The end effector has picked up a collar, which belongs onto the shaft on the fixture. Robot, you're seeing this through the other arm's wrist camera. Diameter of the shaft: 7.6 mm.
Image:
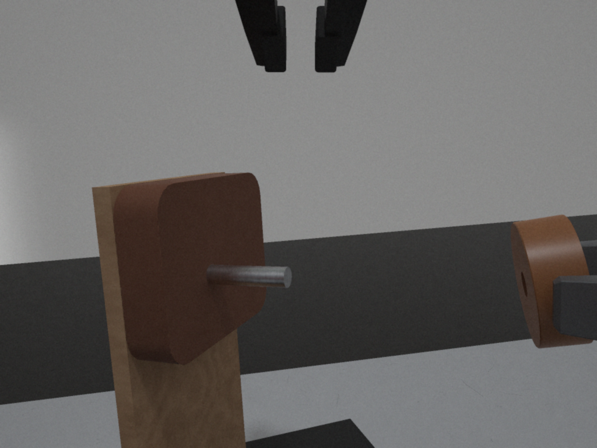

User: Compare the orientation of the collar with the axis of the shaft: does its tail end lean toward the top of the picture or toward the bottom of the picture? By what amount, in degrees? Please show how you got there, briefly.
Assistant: Leading end at (524, 284)
10 mm back along its center line: (559, 279)
If it were straight, that would be at (560, 285)
The difference has a component of 5.9 px toward the top of the picture
At about 3.34 px/mm, that's 5.9 / 3.34 = 1.8 mm
Its tail end leans asin(1.8 / 10) = 10° that way, so its leading end points toward the bottom of the picture
=> 10° up
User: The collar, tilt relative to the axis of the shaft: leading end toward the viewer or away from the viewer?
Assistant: Toward
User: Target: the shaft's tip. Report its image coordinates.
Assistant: (287, 277)
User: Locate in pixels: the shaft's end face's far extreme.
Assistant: (291, 277)
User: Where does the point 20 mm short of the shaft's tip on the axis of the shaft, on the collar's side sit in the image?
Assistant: (340, 279)
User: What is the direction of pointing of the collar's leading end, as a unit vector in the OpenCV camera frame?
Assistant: [-0.95, 0.17, 0.27]
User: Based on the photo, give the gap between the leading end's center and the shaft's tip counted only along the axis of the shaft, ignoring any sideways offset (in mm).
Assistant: 78.9
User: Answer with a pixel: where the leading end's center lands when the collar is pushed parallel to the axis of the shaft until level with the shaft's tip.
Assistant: (287, 275)
